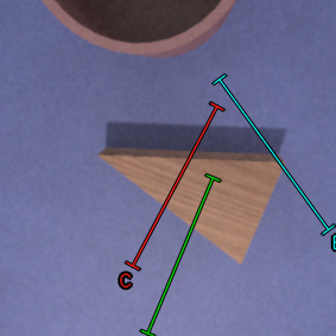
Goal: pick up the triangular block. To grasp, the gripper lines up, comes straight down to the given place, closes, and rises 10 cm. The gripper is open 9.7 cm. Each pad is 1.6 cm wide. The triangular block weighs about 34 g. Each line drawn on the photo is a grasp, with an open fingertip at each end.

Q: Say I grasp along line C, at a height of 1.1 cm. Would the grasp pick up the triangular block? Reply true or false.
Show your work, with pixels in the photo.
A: Open fingertips: (132, 265) and (217, 106)
Way in: clear.
The fingers overlap it by 1.1 cm from their tips.
Width at the pads: 3.1 cm
Once gripped, the pads press on it about 20° from head-on.
Weight: about 34 g
Center of mass: (208, 190), 1.6 cm horizontally from the middle of where it's gripped
The pads can hold that.
Answer: true
